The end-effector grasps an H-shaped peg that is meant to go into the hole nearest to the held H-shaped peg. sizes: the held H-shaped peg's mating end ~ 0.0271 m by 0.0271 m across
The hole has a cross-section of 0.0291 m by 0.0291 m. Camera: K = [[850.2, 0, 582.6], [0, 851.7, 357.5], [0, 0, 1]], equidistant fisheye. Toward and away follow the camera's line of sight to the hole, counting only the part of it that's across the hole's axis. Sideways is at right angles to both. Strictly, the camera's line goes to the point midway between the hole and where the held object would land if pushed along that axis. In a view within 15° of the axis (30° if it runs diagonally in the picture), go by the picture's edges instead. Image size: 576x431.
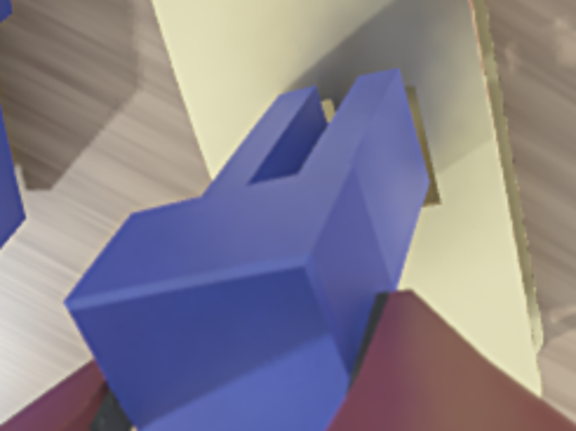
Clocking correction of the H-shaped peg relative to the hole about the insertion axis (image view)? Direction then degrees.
CW 2 deg
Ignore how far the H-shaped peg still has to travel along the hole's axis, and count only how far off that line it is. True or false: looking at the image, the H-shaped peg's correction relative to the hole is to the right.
True
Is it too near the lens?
Yes
